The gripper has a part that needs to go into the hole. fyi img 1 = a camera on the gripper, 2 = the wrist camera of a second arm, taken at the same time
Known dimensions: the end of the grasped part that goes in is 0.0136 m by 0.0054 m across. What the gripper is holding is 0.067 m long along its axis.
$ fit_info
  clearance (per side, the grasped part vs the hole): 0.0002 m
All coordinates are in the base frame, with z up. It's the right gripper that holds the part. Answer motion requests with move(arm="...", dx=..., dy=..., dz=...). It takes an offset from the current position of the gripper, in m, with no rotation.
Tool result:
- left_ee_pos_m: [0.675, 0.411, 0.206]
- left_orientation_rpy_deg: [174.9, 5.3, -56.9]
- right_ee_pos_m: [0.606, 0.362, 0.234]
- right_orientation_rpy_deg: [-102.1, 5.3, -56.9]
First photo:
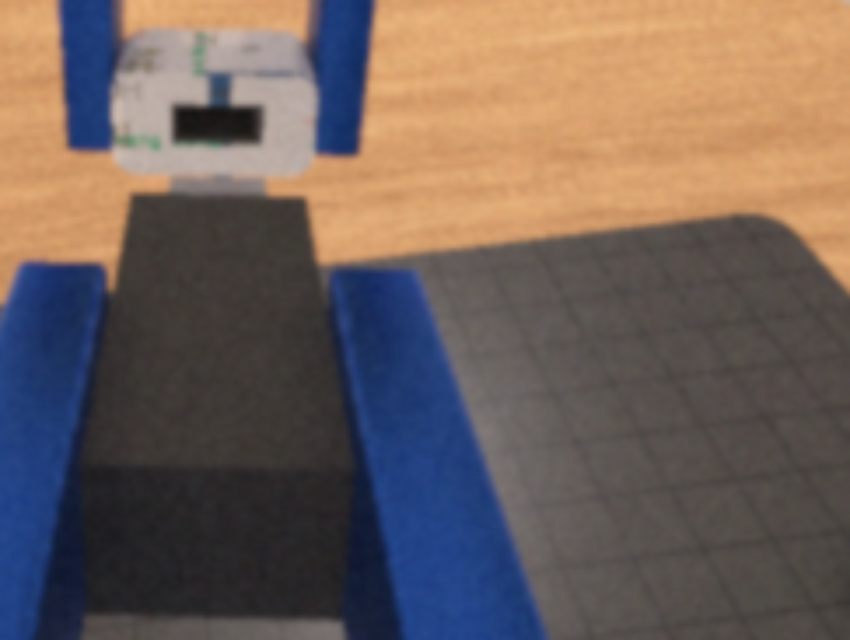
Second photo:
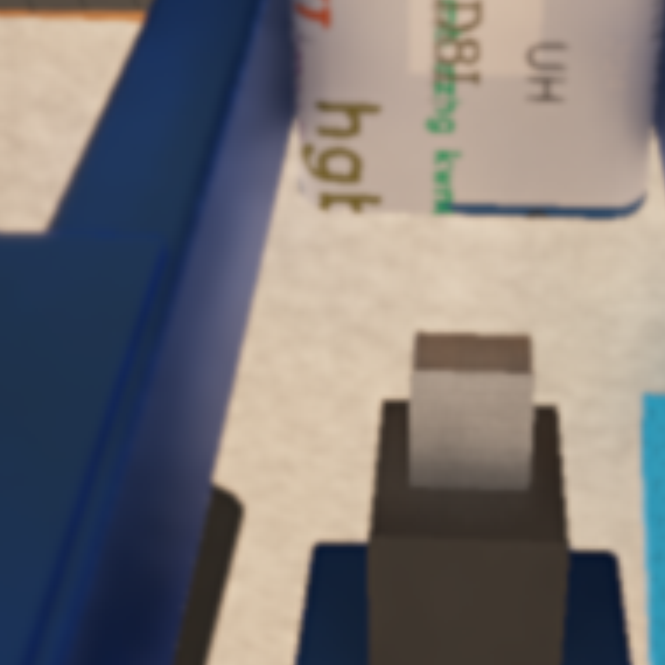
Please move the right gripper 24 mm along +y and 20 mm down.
move(arm="right", dx=0.000, dy=0.024, dz=-0.020)
